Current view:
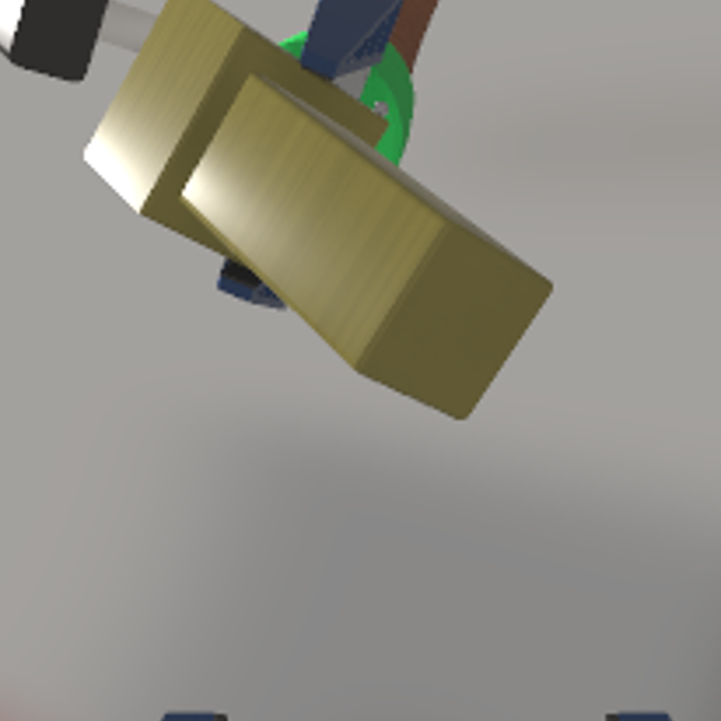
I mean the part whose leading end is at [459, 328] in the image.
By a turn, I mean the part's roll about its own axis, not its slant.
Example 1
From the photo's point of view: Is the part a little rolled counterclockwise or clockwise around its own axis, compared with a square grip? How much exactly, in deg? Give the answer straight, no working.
Clockwise, 12°
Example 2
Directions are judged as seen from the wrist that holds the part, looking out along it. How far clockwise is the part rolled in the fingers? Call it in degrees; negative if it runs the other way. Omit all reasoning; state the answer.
-12
